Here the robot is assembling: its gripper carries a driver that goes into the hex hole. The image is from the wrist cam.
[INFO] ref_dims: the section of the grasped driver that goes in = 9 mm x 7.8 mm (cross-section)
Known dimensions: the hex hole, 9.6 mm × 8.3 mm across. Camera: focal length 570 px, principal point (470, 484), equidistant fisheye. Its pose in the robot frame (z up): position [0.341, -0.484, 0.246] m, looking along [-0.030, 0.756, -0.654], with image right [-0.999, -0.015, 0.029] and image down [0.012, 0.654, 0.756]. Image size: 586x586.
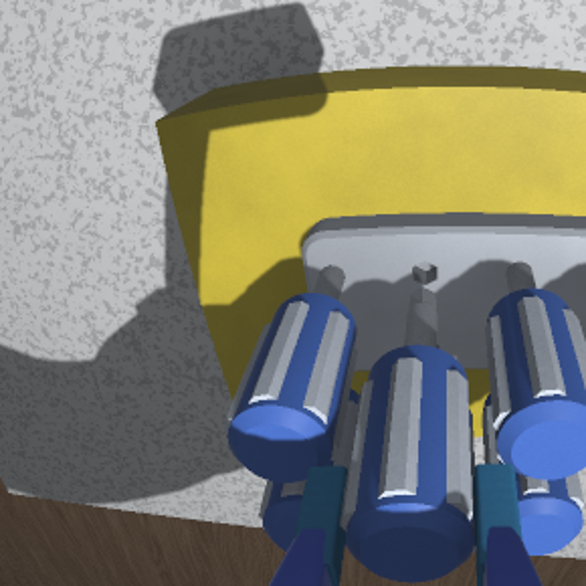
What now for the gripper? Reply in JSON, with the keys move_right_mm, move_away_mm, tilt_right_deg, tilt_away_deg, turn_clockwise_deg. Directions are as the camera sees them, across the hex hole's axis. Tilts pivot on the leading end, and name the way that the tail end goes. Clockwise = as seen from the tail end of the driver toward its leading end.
{"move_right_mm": -0.1, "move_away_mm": -0.1, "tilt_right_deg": 0, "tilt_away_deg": 0, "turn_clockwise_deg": 0}
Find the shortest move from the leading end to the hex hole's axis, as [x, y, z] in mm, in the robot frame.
[0.1, -0.1, 0.0]
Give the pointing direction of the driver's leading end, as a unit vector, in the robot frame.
[0.00, 0.00, -1.00]
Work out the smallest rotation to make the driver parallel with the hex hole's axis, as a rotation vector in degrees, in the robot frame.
[0, 0, 0]
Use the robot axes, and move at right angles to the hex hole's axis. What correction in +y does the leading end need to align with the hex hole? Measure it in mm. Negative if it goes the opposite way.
-0.1
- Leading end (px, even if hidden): (423, 298)
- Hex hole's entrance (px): (425, 273)
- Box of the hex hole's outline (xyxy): [412, 261, 437, 284]
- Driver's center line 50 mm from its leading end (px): (416, 402)
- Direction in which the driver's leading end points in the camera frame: [-0.03, -0.76, 0.65]
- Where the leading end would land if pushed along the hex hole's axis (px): (425, 273)
